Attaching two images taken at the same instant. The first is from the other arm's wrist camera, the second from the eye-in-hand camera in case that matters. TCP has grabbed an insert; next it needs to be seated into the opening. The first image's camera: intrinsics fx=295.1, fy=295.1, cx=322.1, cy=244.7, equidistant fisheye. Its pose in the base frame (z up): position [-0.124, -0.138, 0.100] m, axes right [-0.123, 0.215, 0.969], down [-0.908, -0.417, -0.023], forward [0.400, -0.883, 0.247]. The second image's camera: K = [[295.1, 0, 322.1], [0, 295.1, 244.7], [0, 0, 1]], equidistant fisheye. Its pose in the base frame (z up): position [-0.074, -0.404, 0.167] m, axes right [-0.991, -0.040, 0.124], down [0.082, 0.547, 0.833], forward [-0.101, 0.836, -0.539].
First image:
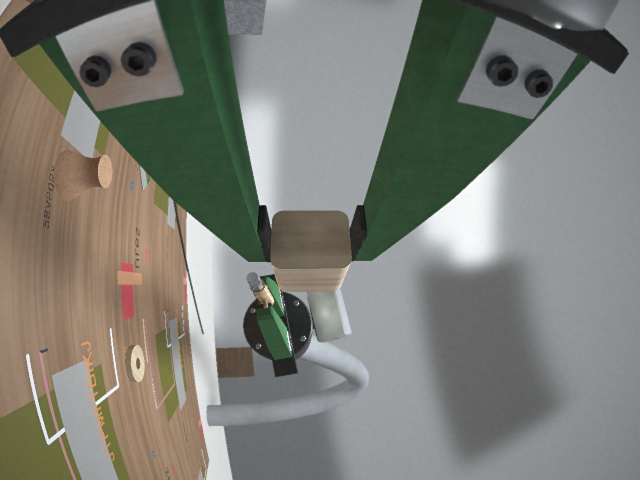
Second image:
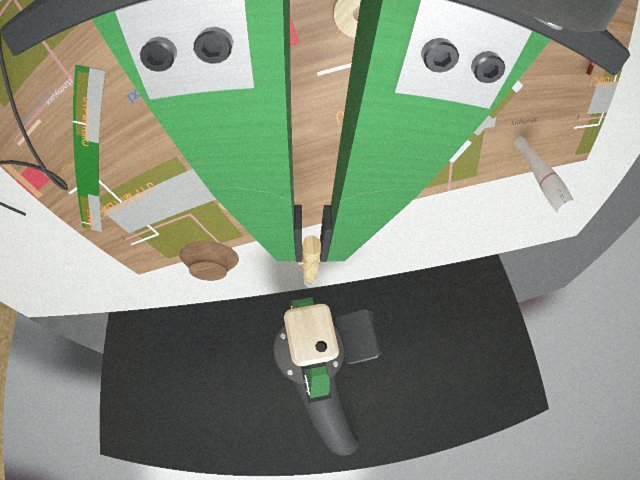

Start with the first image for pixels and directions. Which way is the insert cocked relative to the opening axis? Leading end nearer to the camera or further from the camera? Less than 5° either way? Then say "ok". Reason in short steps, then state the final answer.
Leading end at [252, 277]
30 mm back along its center line: [262, 293]
If it were straight, that would be at [261, 294]
The difference has a component of 0.2 px further from the camera
At about 1.73 px/mm, that's 0.2 / 1.73 = 0.1 mm
Its rear end leans asin(0.1 / 30) = 0° that way
Final answer: ok
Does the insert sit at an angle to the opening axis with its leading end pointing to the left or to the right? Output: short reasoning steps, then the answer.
Leading end at [252, 277]
30 mm back along its center line: [262, 293]
If it were straight, that would be at [261, 294]
The difference has a component of 1.7 px to the right
At about 1.78 px/mm, that's 1.7 / 1.78 = 1.0 mm
Its rear end leans asin(1.0 / 30) = 2° that way, so its leading end points to the left
Final answer: Left
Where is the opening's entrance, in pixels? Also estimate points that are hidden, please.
[324, 275]
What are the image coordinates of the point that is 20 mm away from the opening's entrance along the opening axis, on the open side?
[322, 287]
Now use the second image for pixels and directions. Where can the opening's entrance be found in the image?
[321, 346]
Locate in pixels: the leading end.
[309, 281]
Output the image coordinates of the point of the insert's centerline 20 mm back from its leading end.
[310, 270]
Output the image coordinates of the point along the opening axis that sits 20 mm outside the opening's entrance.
[323, 342]
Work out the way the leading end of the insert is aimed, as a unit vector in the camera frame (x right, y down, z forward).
[-0.06, 0.38, 0.92]
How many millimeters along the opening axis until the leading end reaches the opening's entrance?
0.2 mm
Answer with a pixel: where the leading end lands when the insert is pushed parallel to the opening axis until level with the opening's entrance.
[309, 281]
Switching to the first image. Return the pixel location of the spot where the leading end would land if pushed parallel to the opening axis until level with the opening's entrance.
[252, 277]
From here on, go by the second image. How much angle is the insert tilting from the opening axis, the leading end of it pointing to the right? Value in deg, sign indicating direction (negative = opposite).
0
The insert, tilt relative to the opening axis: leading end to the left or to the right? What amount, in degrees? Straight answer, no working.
0°
